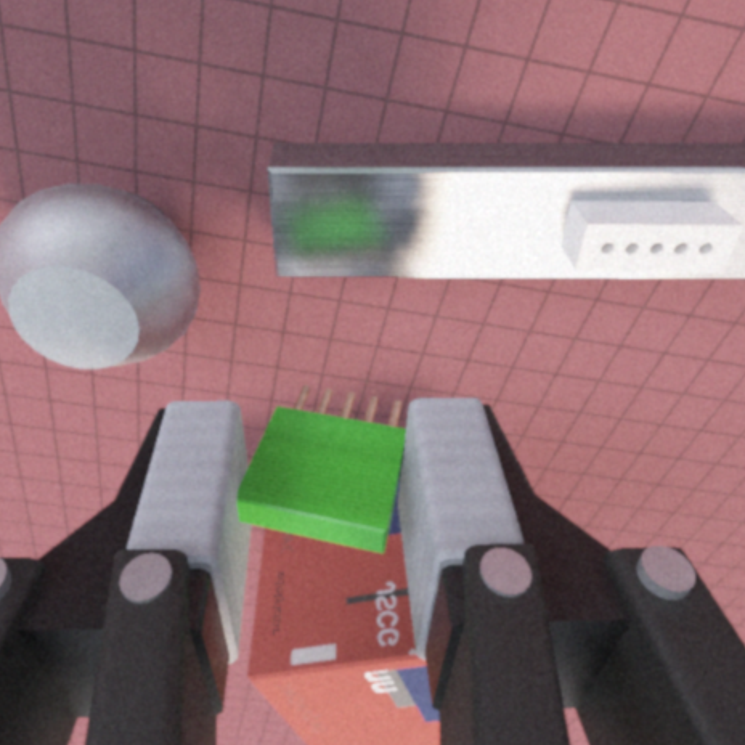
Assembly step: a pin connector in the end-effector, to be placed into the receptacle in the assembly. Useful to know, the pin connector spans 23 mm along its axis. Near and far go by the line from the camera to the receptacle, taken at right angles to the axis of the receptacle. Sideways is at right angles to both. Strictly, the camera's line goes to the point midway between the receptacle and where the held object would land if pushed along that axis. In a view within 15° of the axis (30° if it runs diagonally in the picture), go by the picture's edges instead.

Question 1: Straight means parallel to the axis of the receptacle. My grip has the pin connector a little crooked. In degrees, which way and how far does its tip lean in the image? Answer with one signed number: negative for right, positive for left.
-12°
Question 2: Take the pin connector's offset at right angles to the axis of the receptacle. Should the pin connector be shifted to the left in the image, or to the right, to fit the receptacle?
It should be shifted to the right.
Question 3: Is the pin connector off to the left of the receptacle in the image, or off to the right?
It's off to the left.
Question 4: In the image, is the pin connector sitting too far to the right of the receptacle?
No
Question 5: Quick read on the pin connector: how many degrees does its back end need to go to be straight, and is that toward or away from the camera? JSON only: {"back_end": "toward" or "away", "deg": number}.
{"back_end": "away", "deg": 6}
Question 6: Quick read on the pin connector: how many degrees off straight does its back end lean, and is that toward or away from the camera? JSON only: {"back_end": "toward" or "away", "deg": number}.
{"back_end": "toward", "deg": 6}
